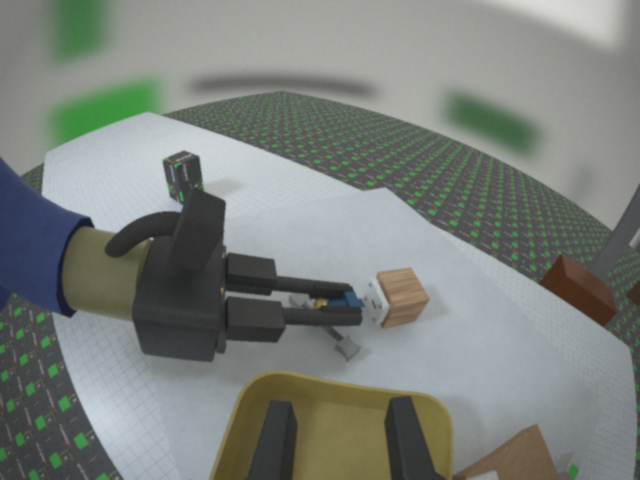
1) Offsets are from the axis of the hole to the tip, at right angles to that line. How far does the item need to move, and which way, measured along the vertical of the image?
2.8 mm toward the bottom

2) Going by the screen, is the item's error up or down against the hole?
The error is up on the screen.

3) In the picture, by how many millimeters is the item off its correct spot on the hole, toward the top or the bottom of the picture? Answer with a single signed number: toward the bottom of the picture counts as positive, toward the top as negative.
-2.8 mm
